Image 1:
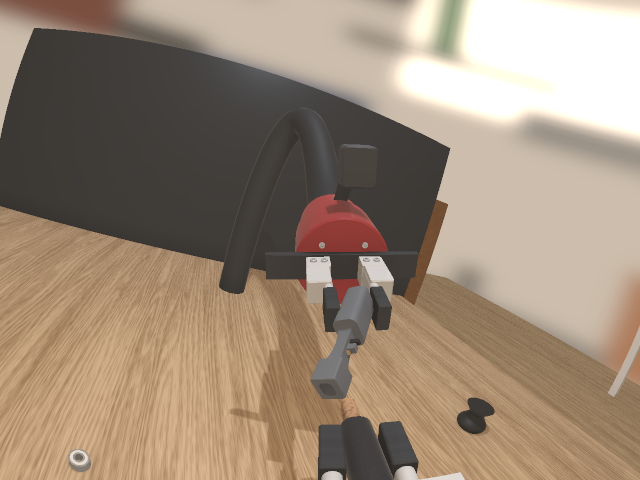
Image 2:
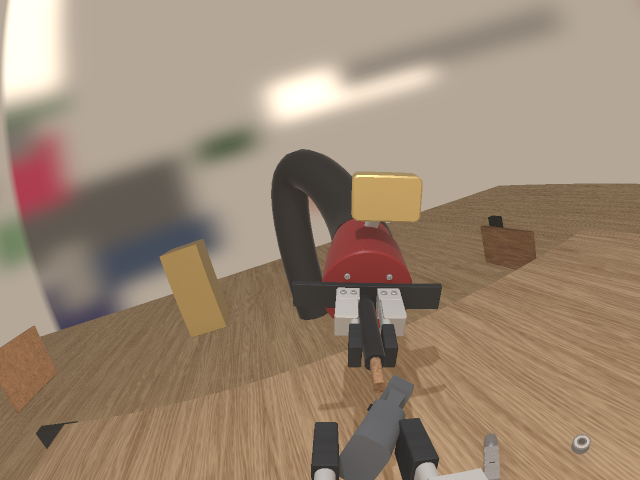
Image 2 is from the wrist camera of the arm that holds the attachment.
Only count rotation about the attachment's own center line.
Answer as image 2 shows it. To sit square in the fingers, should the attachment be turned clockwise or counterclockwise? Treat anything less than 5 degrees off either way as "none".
Counterclockwise
